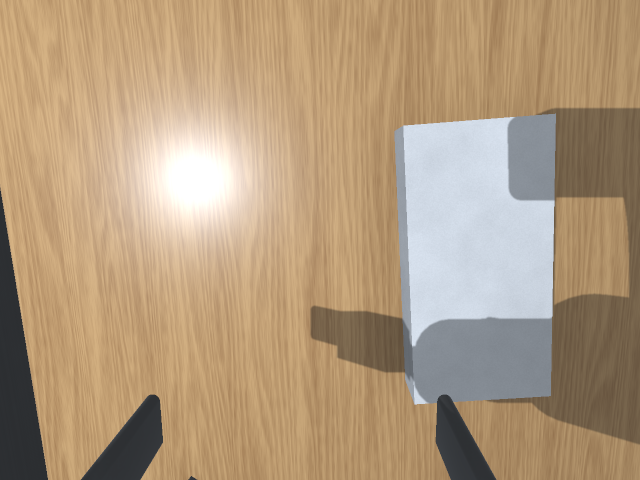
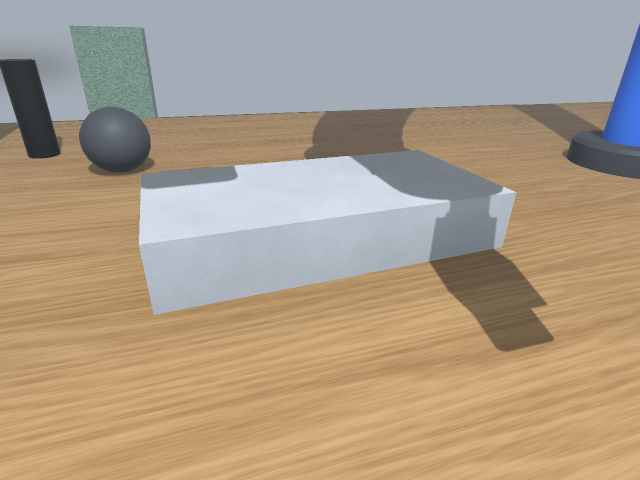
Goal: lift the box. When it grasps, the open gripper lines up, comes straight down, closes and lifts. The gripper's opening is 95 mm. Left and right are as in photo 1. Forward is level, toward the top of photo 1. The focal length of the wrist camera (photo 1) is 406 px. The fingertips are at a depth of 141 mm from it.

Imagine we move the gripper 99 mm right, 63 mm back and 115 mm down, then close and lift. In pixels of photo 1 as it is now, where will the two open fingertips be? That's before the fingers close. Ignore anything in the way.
(390, 402) and (537, 402)

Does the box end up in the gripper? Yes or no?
No
